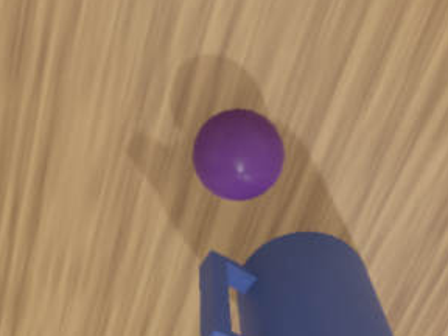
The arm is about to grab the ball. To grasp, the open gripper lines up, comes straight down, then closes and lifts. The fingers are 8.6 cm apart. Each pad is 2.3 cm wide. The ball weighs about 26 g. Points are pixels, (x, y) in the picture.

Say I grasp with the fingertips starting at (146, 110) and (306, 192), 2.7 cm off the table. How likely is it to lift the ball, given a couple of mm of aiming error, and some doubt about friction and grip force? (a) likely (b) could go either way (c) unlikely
a
